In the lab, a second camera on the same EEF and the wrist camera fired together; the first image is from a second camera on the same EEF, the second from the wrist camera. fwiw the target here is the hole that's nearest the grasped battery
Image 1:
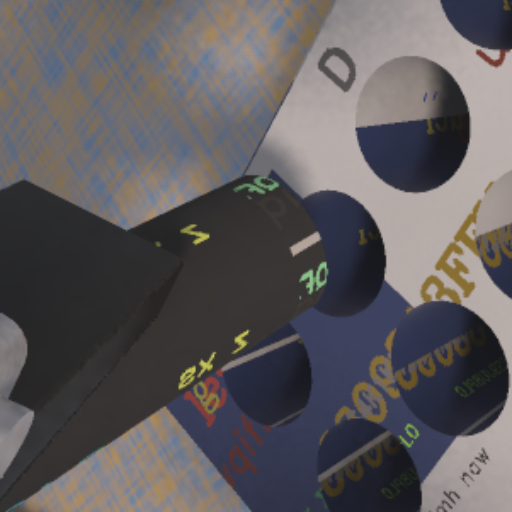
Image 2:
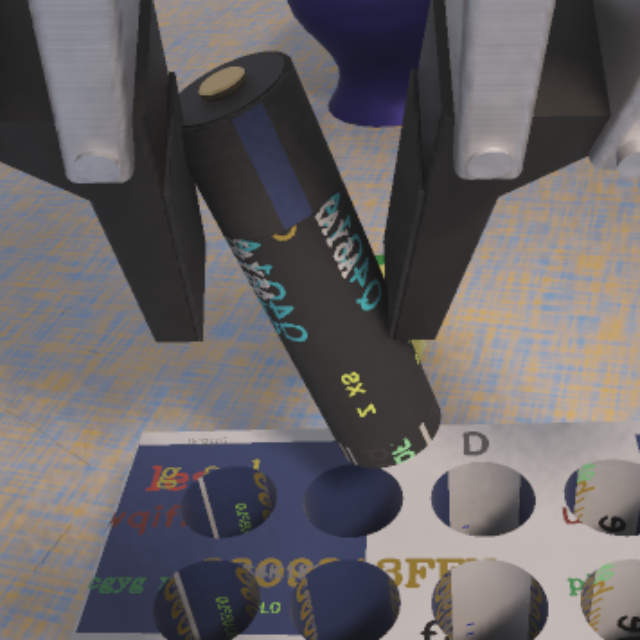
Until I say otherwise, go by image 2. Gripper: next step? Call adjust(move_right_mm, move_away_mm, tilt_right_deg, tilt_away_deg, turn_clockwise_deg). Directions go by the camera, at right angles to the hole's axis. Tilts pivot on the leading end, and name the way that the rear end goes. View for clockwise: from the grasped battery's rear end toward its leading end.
adjust(-7.9, 2.3, 15, 2, 0)
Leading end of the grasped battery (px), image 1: (274, 242)
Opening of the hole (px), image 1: (332, 253)
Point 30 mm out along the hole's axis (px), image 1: (172, 305)
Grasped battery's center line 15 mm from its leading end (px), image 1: (175, 299)
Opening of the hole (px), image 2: (352, 499)
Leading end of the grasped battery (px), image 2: (390, 428)
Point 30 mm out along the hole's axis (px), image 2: (337, 375)
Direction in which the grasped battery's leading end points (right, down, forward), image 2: [0.39, 0.68, 0.63]
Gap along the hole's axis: 18.9 mm
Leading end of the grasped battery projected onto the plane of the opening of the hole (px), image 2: (396, 504)
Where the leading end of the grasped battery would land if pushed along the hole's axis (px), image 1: (364, 217)
